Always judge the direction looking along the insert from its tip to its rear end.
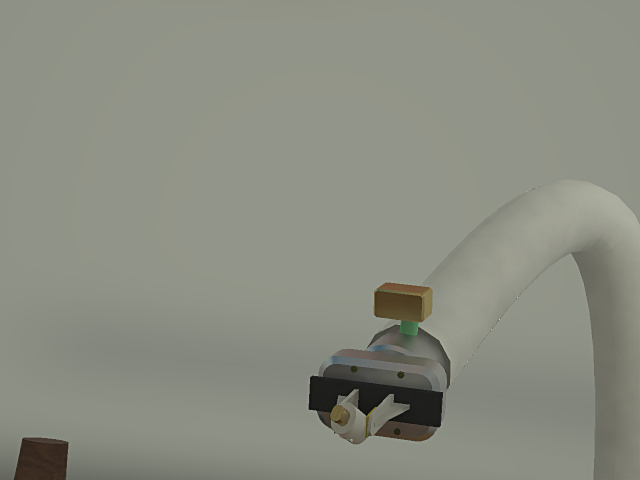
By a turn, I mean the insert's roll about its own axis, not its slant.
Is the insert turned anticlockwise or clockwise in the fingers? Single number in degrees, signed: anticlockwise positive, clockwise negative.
-14
